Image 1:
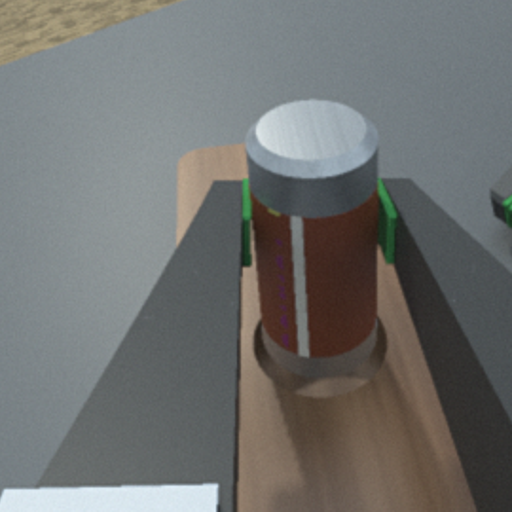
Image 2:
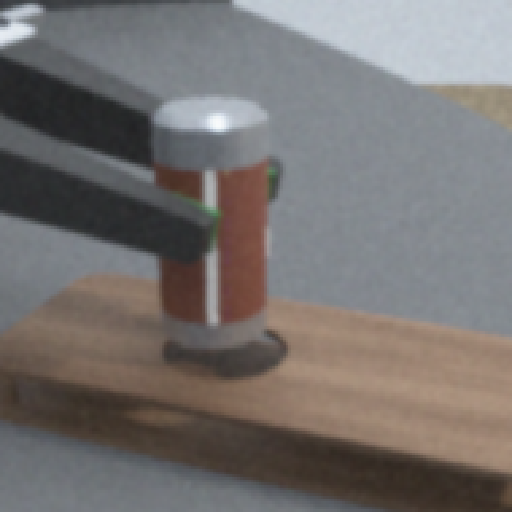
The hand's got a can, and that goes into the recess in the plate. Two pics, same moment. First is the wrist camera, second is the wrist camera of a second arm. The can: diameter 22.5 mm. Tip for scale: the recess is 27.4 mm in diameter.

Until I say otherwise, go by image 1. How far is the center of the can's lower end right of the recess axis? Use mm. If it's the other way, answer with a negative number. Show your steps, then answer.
Leading end at [319, 337], recess at [319, 338]
Gap along the axis ≈ 3.3 mm
Pushed straight in, it lands at [320, 348]
Its miss has a component of 0.1 px right
Scale that way ≈ 4.95 px/mm
Offset = 0.1 / 4.95 = 0.0 mm
=> 0.0

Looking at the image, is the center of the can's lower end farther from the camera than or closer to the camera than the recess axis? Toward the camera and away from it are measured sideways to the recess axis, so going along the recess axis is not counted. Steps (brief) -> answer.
Image 1: leading end at [319, 337], recess at [319, 338]
Image 2: leading end at [214, 332], recess at [224, 349]
Let g be the gap along the axis, d the offset away from image 1's camera, and s the offset to the right in image 1
s ≈ 0.0 mm
In image 1 it looks 0.3 mm out along the axis: 0.67 g + 0.75 d = 0.3
In image 2 it looks 3.6 mm out along the axis: 0.89 g - 0.24 d - 0.4 s = 3.6
Solving: g = 3.3 mm, d = -2.6 mm
=> closer
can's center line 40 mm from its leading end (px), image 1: [312, 172]
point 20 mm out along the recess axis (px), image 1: [316, 264]
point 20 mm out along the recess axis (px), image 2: [223, 263]
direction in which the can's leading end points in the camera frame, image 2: [0.01, 0.87, 0.50]
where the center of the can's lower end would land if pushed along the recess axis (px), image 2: [214, 346]

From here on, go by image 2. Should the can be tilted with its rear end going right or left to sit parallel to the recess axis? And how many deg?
0°
